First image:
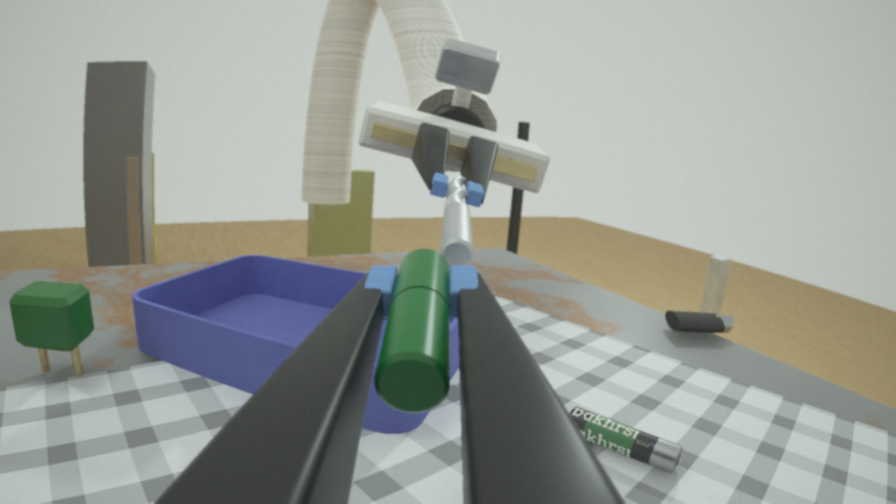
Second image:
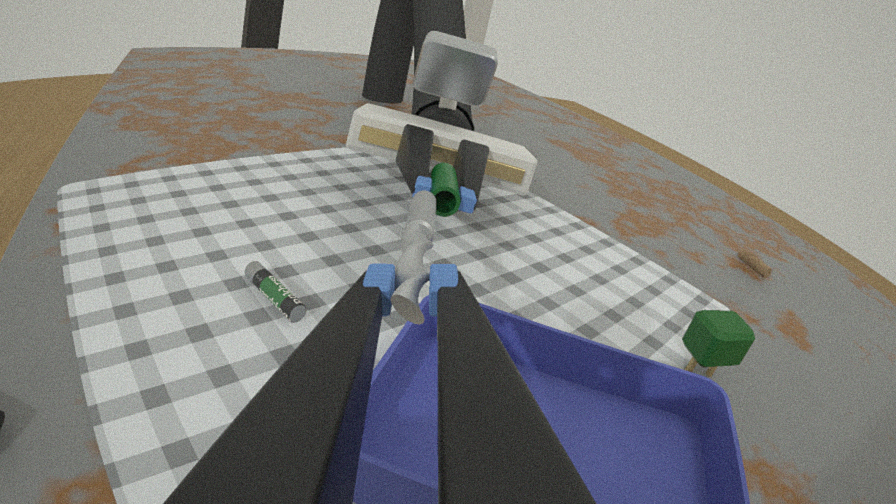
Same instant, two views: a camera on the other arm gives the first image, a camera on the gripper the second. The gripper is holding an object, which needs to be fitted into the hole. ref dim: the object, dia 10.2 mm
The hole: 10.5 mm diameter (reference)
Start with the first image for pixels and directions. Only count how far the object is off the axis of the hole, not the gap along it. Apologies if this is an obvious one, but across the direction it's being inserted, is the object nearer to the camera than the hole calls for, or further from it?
nearer

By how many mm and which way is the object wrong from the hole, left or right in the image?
9 mm right
